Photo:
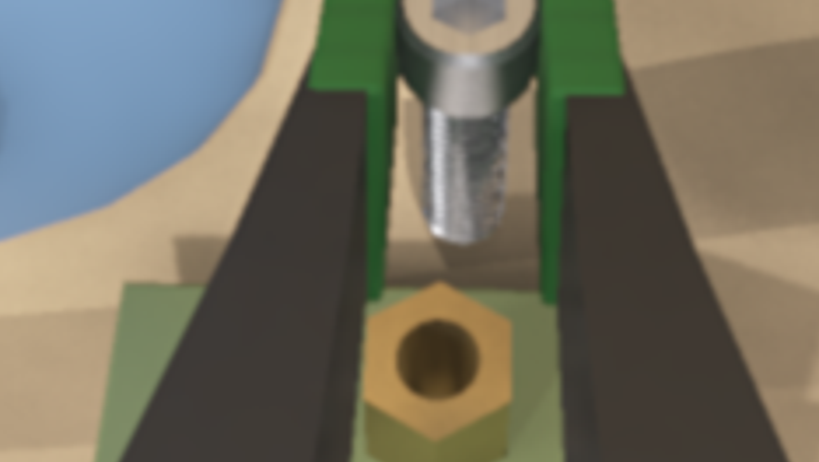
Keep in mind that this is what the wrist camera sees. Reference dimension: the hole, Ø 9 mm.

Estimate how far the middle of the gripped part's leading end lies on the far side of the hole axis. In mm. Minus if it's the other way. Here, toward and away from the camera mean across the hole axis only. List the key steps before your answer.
Leading end at (463, 207), hole at (438, 359)
Gap along the axis ≈ 26.7 mm
Pushed straight in, it lands at (459, 339)
Its miss has a component of 20.3 px to the far side
Scale that way ≈ 9.01 px/mm
Offset = 20.3 / 9.01 = 2.3 mm
Answer: 2.3

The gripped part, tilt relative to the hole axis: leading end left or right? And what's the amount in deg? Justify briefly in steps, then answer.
Leading end at (463, 207)
30 mm back along its center line: (468, 22)
If it were straight, that would be at (468, 22)
The difference has a component of 0.0 px left
At about 11.8 px/mm, that's 0.0 / 11.8 = 0.0 mm
Its tail end leans asin(0.0 / 30) = 0° that way
Answer: 0 deg
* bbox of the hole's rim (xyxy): [395, 319, 480, 400]
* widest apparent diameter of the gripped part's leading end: 80 px
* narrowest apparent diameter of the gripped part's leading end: 71 px
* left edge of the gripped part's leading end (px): (423, 206)
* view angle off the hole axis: 26 deg
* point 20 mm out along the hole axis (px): (439, 263)
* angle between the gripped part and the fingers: 65 deg
